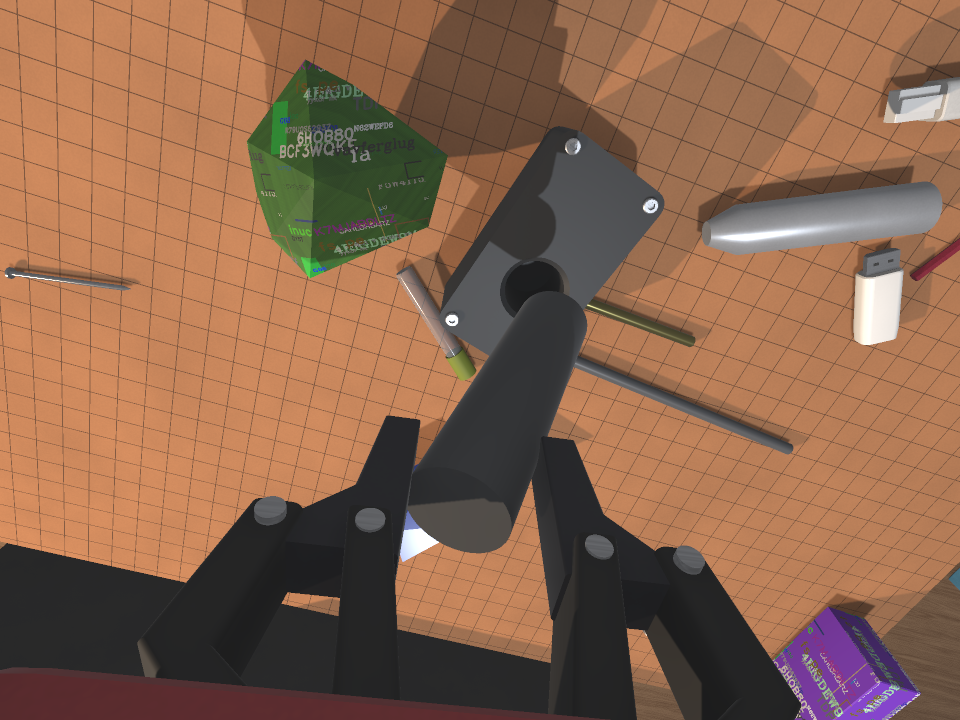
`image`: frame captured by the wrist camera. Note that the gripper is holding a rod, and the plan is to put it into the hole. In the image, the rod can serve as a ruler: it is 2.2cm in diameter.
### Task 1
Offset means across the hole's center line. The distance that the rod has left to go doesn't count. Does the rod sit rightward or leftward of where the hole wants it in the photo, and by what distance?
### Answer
Rightward, 2.3 mm
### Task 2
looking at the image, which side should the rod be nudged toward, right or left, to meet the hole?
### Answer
left
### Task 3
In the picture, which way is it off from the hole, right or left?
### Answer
right
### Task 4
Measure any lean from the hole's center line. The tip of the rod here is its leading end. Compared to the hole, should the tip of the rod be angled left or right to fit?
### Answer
Left.
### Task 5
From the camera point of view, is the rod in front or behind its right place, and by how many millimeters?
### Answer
In front, 4.7 mm
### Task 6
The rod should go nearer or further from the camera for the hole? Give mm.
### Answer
Further, 4.7 mm.
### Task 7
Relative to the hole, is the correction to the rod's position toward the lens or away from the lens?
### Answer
Away from the lens
